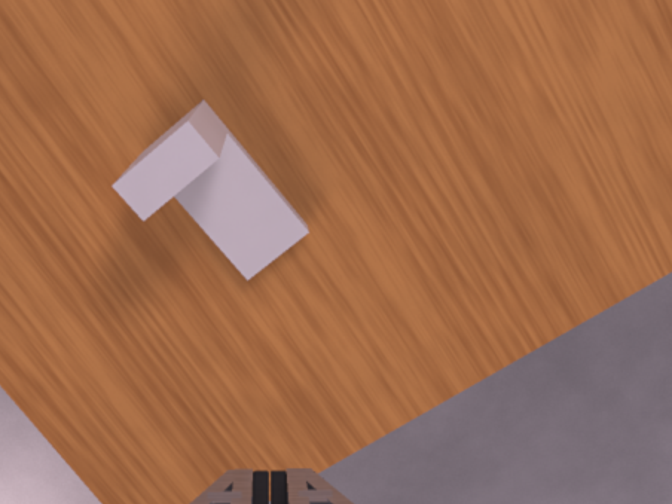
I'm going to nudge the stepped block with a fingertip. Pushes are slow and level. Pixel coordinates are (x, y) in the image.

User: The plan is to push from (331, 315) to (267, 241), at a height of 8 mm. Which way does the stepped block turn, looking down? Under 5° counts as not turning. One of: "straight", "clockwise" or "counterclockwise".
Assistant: straight
